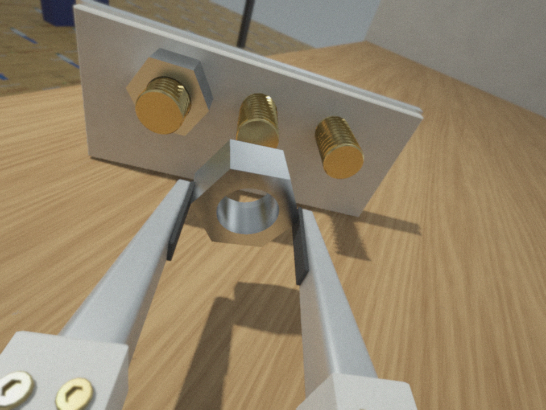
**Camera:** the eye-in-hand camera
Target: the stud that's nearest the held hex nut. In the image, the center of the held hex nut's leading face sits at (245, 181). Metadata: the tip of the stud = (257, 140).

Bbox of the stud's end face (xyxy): [237, 120, 277, 157]
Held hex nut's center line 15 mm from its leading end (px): (247, 208)
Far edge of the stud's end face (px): (256, 157)
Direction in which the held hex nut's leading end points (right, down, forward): [-0.11, -0.67, 0.74]
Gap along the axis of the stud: 29.7 mm
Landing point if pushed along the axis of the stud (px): (248, 143)
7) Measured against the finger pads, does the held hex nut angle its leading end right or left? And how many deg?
Left, 7°
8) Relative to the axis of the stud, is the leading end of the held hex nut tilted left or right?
Left
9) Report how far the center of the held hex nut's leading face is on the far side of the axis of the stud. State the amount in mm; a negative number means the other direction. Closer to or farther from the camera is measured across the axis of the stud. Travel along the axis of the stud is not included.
+1.8
